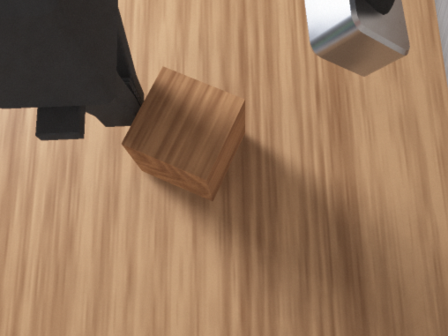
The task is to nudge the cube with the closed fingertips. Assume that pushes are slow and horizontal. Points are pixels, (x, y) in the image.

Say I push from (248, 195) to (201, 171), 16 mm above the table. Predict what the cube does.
It slides, and turns clockwise by about 15° (seen from above).
